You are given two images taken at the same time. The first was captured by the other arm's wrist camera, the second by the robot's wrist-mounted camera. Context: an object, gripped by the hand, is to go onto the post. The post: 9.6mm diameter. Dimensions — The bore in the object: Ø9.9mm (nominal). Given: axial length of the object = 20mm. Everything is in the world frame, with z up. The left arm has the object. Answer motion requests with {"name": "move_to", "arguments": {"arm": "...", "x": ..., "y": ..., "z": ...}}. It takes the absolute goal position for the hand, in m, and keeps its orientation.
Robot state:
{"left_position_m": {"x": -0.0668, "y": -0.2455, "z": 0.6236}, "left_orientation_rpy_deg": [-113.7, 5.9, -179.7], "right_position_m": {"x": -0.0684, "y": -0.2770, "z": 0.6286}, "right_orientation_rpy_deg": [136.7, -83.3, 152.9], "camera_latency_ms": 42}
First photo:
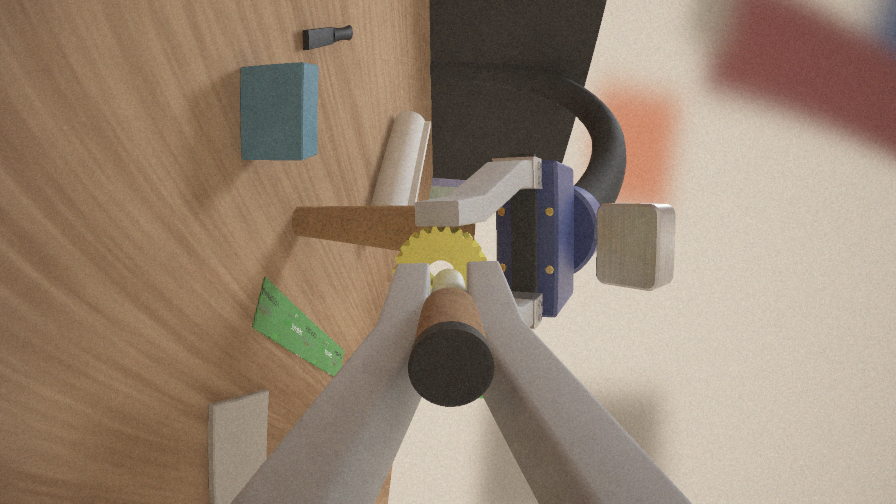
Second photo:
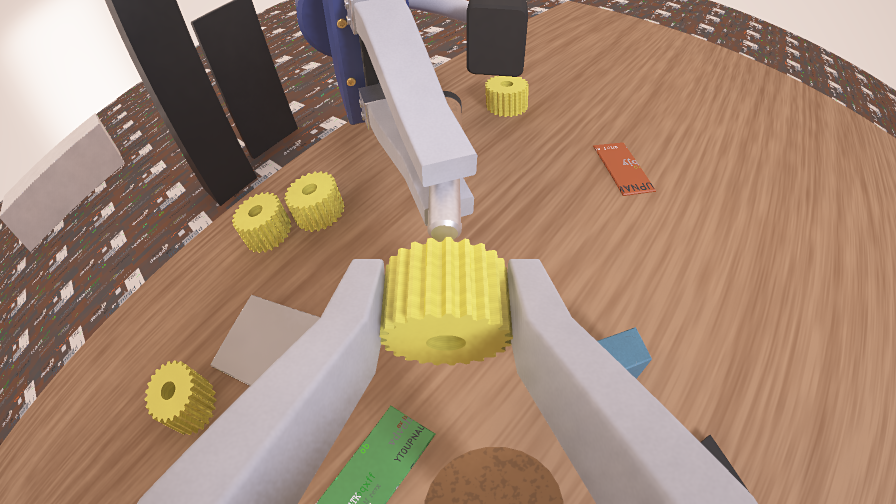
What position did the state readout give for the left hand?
{"x": -0.0668, "y": -0.2455, "z": 0.6236}

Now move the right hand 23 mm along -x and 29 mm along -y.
{"name": "move_to", "arguments": {"arm": "right", "x": -0.0914, "y": -0.3060, "z": 0.6286}}
